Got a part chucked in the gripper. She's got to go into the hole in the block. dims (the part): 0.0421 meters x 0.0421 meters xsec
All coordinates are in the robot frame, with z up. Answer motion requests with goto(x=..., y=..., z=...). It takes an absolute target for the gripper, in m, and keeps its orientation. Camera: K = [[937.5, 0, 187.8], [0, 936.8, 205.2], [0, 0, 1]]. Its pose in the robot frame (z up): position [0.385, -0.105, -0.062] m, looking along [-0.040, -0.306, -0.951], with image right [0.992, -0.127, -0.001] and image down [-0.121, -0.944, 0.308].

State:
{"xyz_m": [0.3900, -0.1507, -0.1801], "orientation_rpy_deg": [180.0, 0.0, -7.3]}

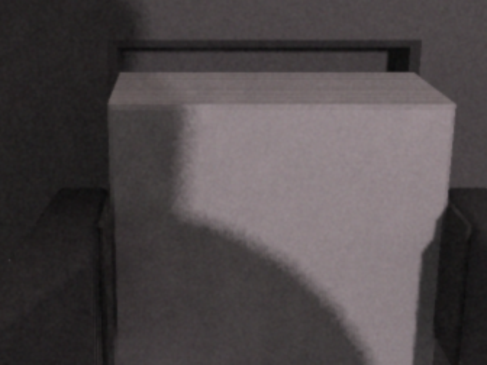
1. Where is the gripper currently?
[0.3900, -0.1507, -0.1801]

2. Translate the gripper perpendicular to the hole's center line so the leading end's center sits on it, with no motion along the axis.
goto(x=0.3903, y=-0.1503, z=-0.1801)

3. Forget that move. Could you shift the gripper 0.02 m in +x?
goto(x=0.4100, y=-0.1507, z=-0.1801)
